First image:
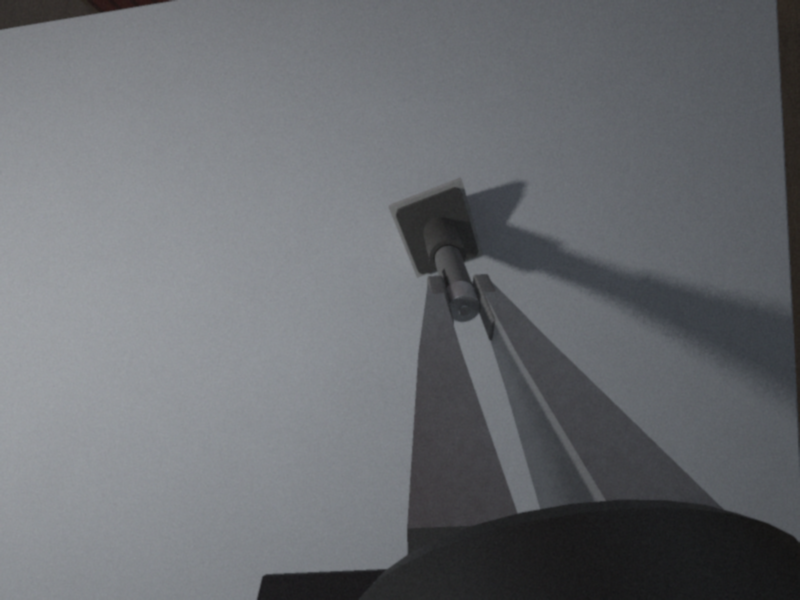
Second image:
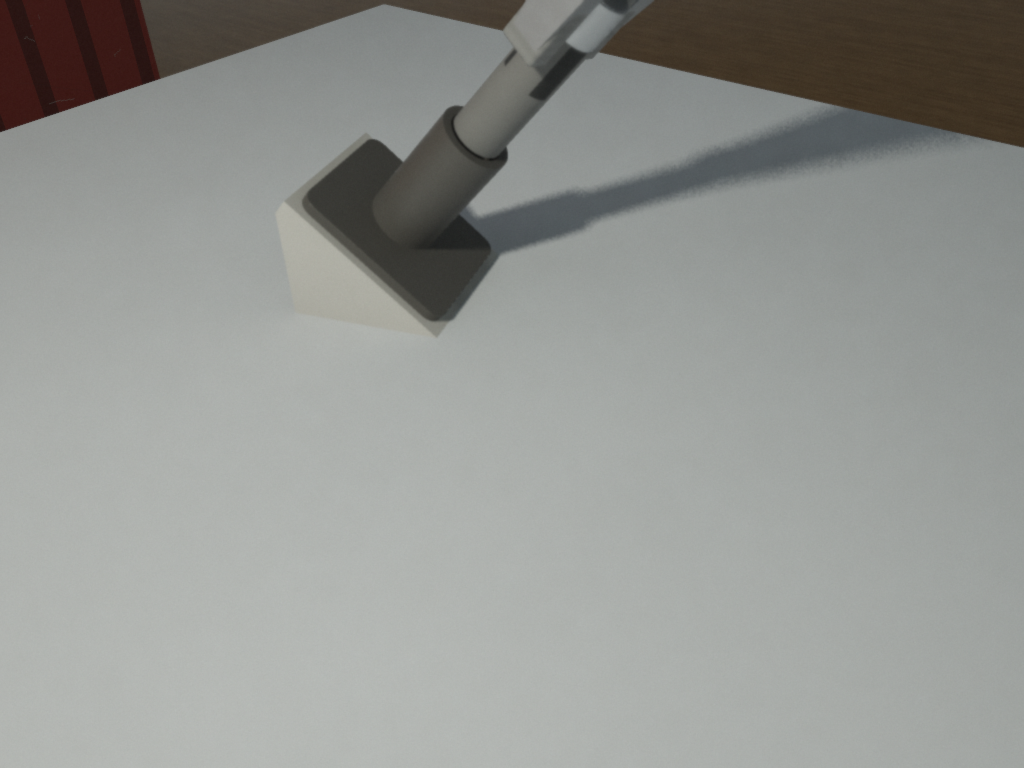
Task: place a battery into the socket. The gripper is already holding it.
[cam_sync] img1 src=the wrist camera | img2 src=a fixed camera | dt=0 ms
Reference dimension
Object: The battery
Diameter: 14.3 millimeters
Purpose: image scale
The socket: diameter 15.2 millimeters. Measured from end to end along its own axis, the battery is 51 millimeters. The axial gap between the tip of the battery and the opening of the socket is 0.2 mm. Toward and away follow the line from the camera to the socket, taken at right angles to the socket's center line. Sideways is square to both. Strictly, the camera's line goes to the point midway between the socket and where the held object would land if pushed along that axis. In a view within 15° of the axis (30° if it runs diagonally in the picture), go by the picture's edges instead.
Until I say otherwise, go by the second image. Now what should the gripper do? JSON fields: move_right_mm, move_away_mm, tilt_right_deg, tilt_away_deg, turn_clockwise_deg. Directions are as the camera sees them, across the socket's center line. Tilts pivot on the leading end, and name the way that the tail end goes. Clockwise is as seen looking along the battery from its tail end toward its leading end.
{"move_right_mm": 0.0, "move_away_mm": -0.1, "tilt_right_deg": 0, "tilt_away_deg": 0, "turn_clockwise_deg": 0}
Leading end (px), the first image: (447, 257)
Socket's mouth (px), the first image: (447, 257)
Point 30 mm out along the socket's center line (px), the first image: (456, 285)
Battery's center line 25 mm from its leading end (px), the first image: (454, 280)
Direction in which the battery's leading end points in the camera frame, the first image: [-0.03, -0.54, 0.84]
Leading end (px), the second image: (476, 136)
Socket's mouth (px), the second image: (476, 136)
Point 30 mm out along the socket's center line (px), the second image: (549, 53)
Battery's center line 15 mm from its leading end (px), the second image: (511, 96)
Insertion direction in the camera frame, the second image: [-0.59, 0.49, 0.64]
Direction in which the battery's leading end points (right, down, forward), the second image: [-0.59, 0.49, 0.65]
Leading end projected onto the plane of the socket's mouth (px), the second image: (476, 136)
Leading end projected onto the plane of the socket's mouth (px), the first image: (447, 257)

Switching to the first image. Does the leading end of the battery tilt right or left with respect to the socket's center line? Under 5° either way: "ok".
ok

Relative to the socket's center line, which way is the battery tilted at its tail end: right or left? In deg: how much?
0°
